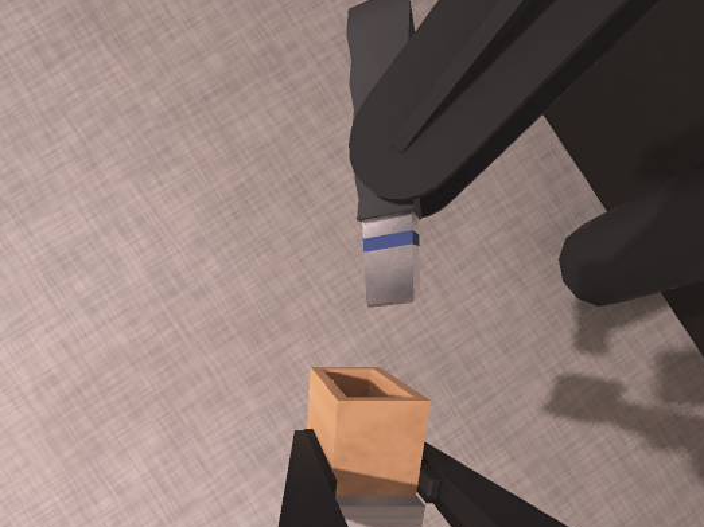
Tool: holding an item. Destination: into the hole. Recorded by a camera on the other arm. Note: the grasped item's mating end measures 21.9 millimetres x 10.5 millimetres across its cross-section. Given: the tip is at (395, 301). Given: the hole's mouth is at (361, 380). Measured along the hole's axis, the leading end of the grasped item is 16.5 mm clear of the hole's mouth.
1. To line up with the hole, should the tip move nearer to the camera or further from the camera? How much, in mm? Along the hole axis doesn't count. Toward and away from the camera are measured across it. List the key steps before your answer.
Tip at (395, 301), hole at (361, 380)
Gap along the axis ≈ 16.5 mm
Pushed straight in, it lands at (387, 362)
Its miss has a component of 19.8 px further from the camera
Scale that way ≈ 0.88 px/mm
Offset = 19.8 / 0.88 = 22.5 mm
Answer: nearer, 22.5 mm

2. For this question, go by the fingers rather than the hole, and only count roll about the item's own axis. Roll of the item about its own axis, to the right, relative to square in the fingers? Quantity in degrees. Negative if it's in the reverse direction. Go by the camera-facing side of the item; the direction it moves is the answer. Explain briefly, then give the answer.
Across its tip, its midline runs from (375, 303) to (416, 298)
Square in the fingers, that would run from (375, 303) to (416, 298)
So it's rolled about 0°
Answer: 0

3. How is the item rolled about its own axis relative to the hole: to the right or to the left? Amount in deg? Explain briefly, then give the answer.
Across its tip, its midline runs from (375, 303) to (416, 298)
Matched to the hole, that would run from (375, 304) to (414, 298)
So it's rolled about 27° to the left
Answer: left, 27°

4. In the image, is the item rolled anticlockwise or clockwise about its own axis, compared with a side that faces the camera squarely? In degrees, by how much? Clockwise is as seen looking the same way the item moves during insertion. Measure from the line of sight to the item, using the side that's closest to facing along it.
clockwise, 7°

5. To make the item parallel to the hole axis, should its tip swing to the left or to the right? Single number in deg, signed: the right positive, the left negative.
-8

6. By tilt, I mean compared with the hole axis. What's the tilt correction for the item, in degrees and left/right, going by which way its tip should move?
8° left

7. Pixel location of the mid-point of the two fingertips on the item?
(378, 198)

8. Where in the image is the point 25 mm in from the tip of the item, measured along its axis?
(391, 197)

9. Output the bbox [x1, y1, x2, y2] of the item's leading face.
[368, 295, 418, 307]
